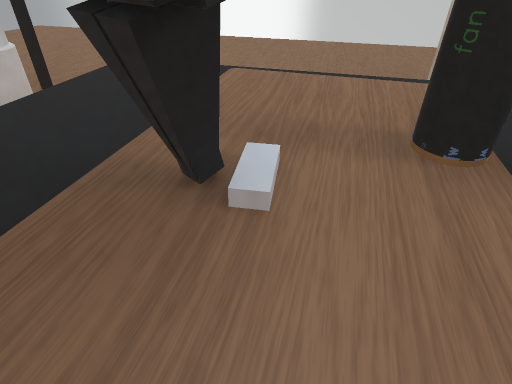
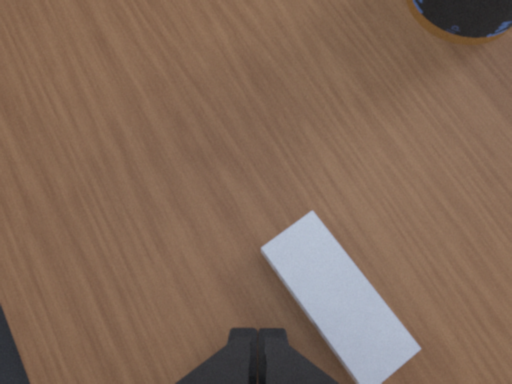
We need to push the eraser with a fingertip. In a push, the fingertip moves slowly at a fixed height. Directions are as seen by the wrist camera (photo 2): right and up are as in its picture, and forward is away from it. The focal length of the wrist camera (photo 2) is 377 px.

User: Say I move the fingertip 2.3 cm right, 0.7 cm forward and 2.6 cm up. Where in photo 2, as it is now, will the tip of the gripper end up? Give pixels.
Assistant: [320, 277]

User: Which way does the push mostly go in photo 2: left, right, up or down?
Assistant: up

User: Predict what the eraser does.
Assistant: It slides, and turns clockwise by about 35° (seen from above).
